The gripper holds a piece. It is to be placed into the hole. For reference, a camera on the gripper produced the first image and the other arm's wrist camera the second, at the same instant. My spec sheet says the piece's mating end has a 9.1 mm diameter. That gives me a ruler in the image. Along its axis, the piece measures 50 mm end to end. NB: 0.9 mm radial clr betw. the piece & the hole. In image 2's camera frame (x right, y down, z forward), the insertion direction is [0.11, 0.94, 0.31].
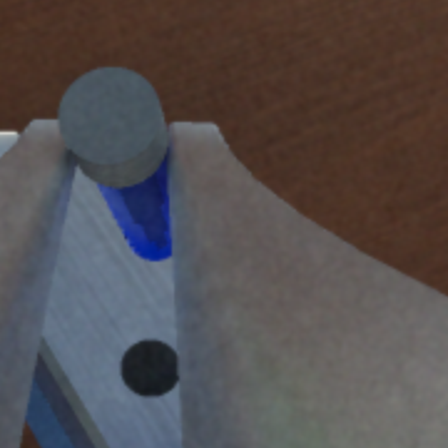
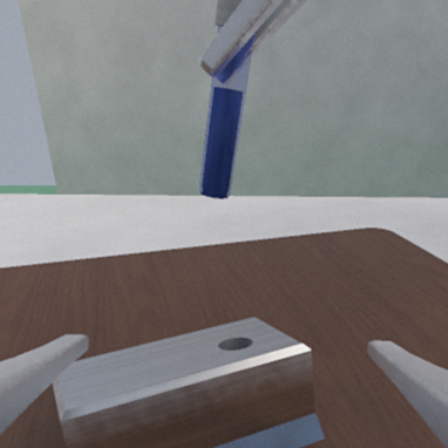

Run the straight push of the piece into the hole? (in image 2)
Not yet. Swing the piece's tail end 15 degrees left and 10 degrees to the far side, pivoting on its tip. Move the piece 0.9 mm right. Then slide it straight in.
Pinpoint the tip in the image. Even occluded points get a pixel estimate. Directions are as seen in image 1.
(156, 232)
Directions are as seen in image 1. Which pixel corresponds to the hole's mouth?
(150, 367)
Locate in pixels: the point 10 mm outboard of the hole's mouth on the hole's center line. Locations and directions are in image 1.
(151, 343)
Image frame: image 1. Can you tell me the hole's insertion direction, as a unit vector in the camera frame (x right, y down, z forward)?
[-0.03, 0.63, 0.78]
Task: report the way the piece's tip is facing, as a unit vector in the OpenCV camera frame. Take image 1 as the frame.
[0.10, 0.38, 0.92]
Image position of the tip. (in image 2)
(214, 194)
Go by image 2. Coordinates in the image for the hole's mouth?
(235, 343)
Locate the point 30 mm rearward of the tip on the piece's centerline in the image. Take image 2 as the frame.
(230, 78)
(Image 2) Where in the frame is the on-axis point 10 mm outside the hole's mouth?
(231, 313)
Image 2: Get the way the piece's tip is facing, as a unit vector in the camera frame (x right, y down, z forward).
[-0.16, 0.88, 0.45]
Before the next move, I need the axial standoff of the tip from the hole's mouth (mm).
45.4 mm
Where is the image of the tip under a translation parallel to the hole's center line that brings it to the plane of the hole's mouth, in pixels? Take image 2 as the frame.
(232, 343)
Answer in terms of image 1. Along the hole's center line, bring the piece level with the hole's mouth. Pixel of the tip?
(150, 363)
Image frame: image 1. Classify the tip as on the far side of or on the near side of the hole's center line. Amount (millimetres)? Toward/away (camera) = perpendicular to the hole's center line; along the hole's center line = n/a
far side, 0.9 mm
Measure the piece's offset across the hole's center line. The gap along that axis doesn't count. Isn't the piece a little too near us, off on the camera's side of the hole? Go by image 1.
No
